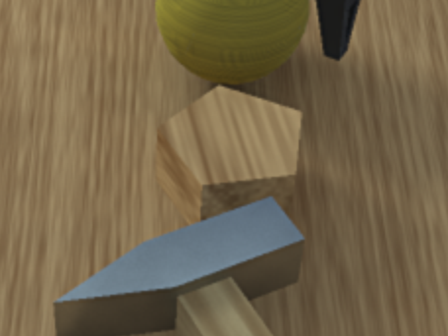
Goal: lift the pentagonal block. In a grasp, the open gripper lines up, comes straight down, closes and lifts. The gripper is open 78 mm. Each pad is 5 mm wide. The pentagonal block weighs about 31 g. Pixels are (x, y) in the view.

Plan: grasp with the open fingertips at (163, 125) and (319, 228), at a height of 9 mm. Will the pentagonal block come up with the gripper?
Yes.
